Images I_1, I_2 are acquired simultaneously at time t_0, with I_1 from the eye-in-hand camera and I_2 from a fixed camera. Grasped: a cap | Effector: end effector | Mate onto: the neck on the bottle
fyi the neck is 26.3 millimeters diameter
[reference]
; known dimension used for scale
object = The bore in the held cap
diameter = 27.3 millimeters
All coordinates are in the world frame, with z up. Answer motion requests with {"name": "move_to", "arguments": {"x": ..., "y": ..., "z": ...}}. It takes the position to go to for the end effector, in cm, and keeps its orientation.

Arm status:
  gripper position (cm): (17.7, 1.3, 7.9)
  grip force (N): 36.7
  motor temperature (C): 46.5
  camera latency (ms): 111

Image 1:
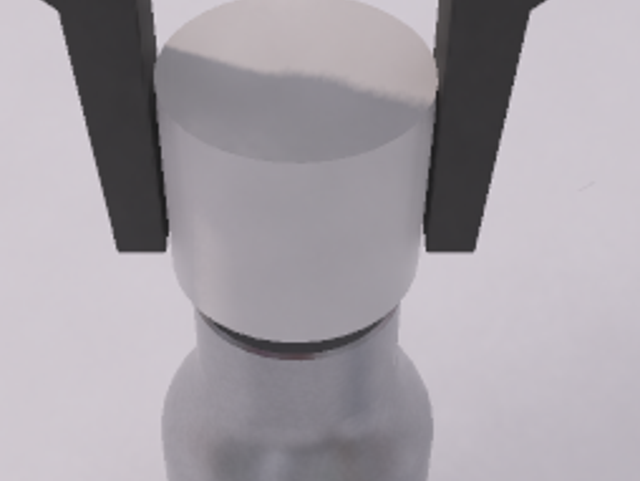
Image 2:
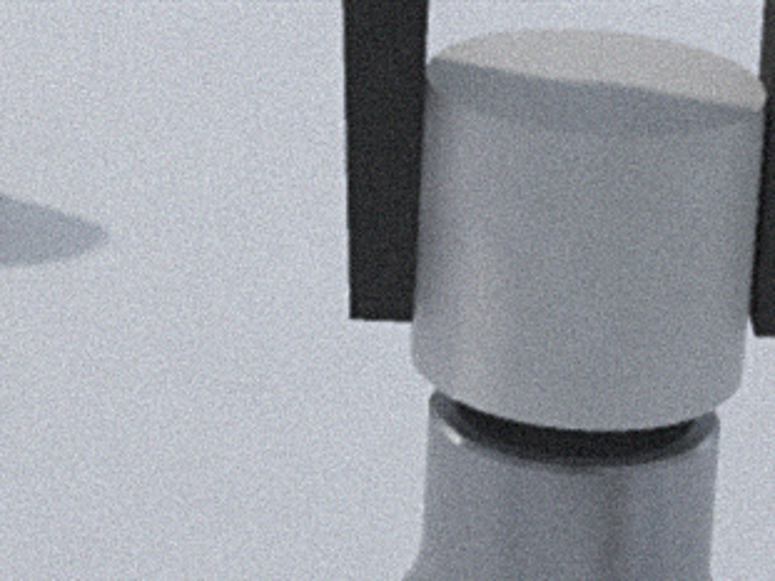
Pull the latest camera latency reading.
111 ms
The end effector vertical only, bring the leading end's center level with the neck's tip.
{"name": "move_to", "arguments": {"x": 17.7, "y": 1.3, "z": 7.5}}
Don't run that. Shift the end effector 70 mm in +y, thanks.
{"name": "move_to", "arguments": {"x": 17.7, "y": 8.3, "z": 7.9}}
